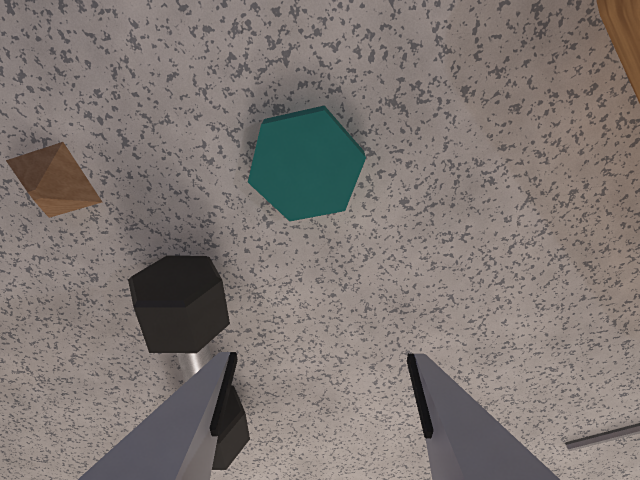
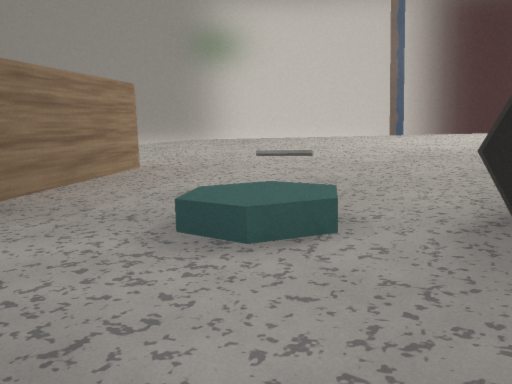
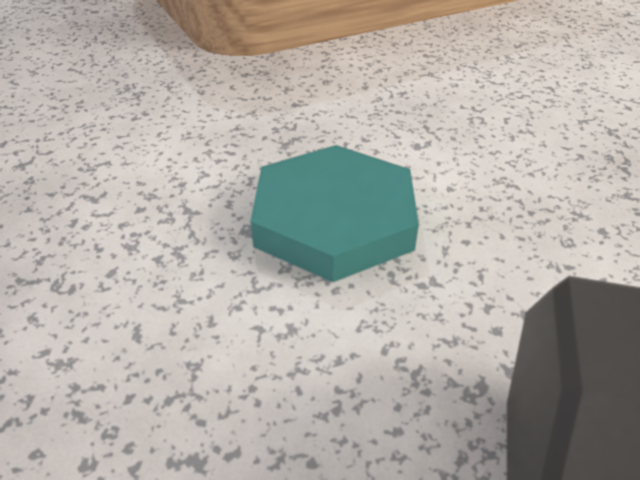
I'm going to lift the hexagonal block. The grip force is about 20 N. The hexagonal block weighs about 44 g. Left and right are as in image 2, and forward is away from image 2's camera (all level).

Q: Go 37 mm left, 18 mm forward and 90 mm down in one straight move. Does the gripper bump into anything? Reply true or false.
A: false
